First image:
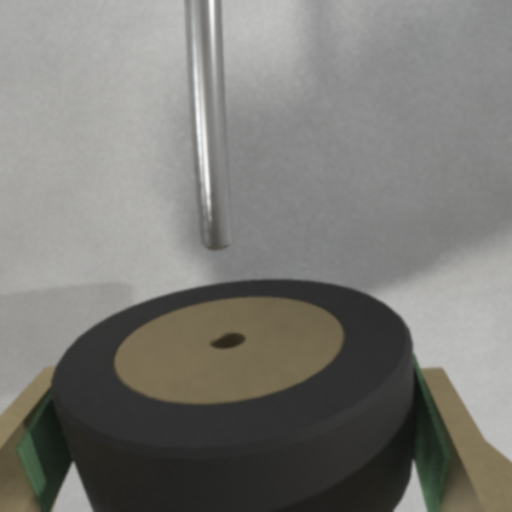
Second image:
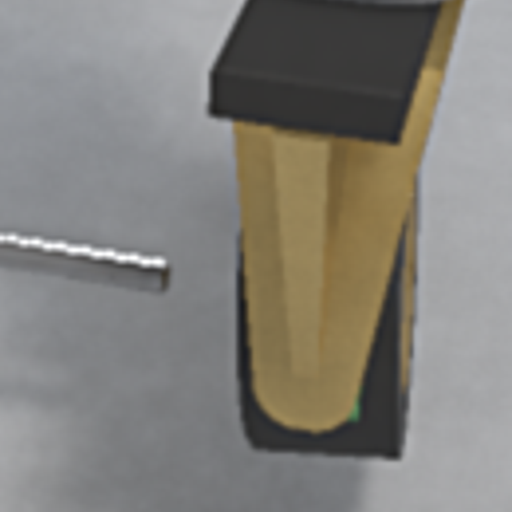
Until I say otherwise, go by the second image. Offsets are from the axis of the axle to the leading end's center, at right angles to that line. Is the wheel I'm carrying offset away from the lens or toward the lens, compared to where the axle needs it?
It's offset toward the lens.
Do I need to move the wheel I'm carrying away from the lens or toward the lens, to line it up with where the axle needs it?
I need to move it away from the lens.
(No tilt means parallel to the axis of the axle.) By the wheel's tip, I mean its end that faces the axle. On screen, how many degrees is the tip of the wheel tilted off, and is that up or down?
6.3°, down
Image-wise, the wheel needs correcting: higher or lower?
Lower
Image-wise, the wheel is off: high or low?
High
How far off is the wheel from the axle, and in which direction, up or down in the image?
3.3 mm up
